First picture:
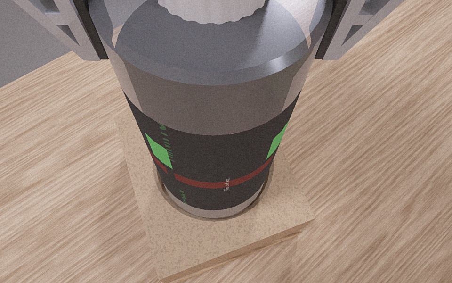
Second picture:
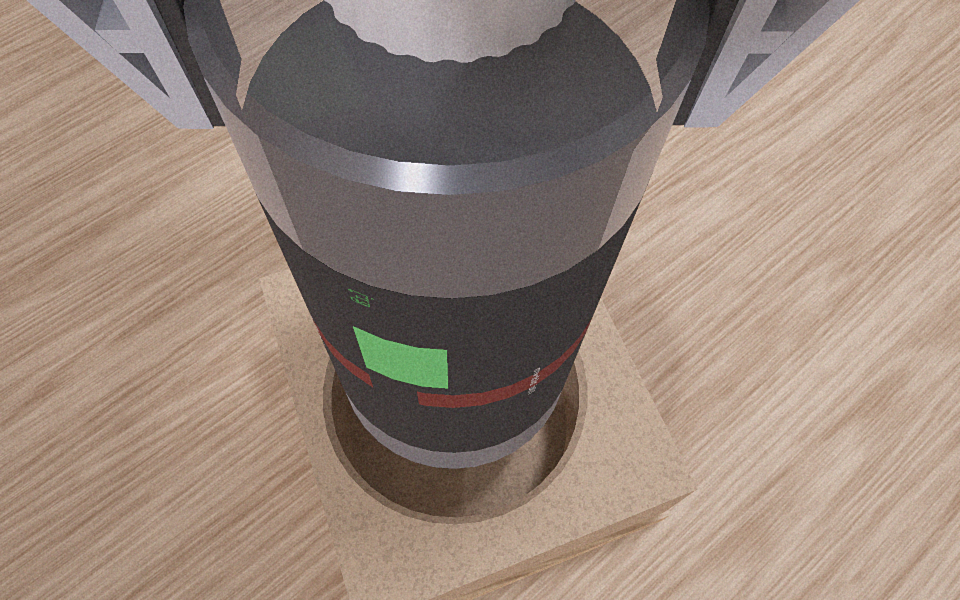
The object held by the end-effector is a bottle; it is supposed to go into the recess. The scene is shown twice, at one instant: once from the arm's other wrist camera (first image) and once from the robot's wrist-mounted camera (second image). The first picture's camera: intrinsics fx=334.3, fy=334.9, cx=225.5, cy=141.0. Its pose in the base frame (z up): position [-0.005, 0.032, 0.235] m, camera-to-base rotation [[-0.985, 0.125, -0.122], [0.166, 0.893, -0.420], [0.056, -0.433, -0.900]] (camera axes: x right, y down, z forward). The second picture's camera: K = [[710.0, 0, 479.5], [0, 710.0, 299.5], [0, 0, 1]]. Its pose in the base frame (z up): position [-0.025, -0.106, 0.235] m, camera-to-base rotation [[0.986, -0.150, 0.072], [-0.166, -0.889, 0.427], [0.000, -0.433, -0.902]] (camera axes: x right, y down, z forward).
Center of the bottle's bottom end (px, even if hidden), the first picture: (213, 167)
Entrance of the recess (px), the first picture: (213, 160)
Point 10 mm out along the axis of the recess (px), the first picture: (214, 154)
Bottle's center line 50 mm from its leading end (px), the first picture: (213, 126)
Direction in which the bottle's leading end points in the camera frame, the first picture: [-0.03, 0.43, 0.90]
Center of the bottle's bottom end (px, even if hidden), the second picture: (454, 359)
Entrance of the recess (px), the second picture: (455, 387)
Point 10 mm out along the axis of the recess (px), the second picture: (454, 374)
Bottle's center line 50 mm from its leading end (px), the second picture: (453, 274)
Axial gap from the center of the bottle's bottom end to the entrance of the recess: 5.1 mm
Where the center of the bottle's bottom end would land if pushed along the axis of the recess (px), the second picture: (455, 366)
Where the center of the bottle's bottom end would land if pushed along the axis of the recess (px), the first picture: (213, 170)
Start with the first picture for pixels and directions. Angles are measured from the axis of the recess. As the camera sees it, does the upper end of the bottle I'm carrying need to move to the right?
Yes
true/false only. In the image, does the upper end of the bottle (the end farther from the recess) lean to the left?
true
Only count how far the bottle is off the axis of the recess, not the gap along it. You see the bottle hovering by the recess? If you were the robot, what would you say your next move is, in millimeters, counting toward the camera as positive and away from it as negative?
-6.1 mm
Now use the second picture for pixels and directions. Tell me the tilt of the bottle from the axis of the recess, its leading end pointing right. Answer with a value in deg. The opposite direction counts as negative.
-2
